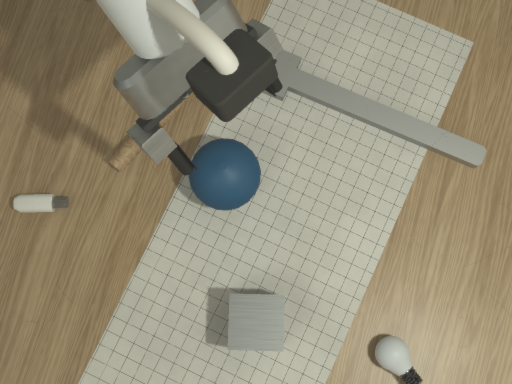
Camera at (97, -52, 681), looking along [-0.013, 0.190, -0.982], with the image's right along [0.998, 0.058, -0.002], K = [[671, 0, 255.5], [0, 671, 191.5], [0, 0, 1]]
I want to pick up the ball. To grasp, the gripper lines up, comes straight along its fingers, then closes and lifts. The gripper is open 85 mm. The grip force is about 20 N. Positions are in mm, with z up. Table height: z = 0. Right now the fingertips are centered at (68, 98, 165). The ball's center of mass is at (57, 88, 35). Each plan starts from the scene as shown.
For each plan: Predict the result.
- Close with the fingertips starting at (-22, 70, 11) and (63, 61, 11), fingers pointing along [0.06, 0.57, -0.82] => A finger hits the ball on the way in.
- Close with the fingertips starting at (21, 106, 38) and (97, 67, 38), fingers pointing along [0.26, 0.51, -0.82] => It's held firmly, and lifts cleanly.
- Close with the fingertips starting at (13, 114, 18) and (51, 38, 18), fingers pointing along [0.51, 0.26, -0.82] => It slips out as the fingers close.
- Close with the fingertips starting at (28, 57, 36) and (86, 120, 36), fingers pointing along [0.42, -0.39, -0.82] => It's held firmly, and lifts cleanly.
